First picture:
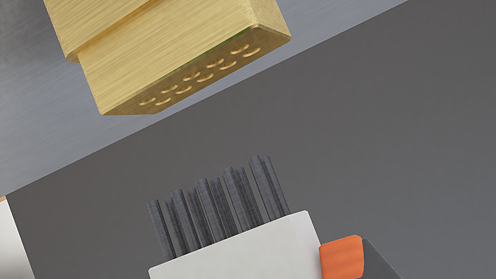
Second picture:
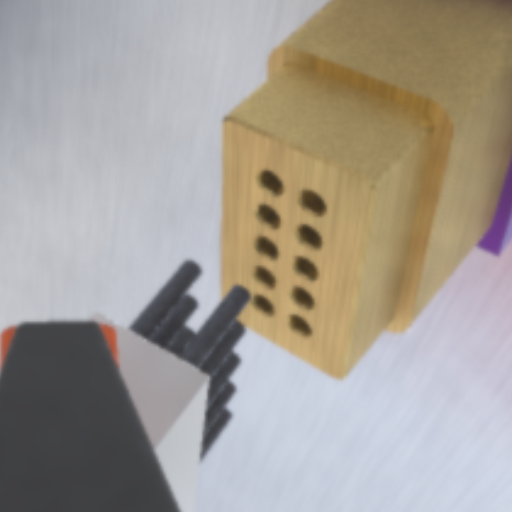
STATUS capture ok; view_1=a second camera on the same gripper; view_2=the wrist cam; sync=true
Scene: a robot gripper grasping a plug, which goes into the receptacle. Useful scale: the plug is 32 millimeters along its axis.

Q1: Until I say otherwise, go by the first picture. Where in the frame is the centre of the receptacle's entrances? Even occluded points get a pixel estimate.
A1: [198, 77]

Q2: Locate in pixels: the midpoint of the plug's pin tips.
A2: [207, 179]

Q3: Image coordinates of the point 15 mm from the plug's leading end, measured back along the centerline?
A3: [236, 263]

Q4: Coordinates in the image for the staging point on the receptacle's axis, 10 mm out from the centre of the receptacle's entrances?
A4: [219, 128]

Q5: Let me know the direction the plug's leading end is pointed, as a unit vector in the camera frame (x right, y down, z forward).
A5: [-0.35, -0.92, 0.19]

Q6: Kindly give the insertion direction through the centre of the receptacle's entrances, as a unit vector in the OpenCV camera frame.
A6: [-0.39, -0.92, 0.11]

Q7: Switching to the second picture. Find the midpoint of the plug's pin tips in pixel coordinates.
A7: [209, 344]

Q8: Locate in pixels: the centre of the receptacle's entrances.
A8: [285, 258]

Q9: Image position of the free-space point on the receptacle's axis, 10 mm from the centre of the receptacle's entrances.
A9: [232, 313]

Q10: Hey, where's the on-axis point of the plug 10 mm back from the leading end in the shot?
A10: [153, 417]

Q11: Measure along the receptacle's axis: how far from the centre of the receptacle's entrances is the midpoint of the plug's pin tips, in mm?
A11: 17.6 mm

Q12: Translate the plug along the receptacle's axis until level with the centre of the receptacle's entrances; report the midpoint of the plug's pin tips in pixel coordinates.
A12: [308, 240]

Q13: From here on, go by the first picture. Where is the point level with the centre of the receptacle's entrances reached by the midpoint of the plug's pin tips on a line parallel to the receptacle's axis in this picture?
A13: [169, 88]

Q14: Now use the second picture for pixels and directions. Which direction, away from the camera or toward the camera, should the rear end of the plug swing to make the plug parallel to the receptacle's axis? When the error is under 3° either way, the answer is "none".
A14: none

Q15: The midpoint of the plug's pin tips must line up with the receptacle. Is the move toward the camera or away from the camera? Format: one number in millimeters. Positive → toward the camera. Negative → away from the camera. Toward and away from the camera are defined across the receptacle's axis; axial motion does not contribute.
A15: -5.4

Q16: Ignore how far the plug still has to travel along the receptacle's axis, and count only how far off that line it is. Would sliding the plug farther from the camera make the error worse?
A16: No

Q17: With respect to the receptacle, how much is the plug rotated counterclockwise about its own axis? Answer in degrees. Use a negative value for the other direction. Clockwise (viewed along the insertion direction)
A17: -4

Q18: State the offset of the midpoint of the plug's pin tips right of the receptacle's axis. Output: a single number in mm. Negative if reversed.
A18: 0.5

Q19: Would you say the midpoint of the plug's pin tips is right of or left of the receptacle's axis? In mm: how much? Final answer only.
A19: Right, 0.5 mm

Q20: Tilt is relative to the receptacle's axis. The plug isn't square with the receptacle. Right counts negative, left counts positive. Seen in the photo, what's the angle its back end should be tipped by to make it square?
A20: 5°

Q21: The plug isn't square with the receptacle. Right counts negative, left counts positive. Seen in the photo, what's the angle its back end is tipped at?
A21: -5°
